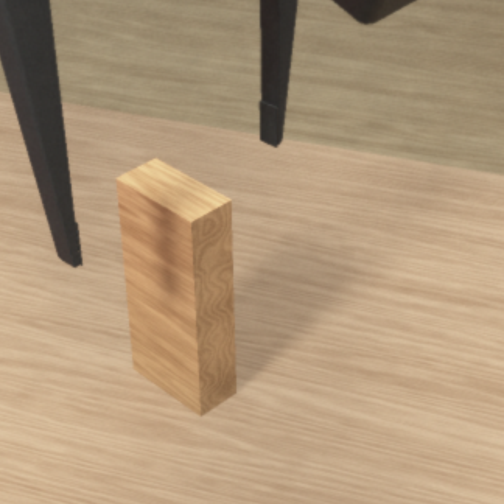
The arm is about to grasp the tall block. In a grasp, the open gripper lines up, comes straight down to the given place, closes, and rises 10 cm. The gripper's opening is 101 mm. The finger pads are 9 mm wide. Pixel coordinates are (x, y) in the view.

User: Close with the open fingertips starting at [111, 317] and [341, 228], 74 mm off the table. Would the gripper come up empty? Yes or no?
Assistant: Yes
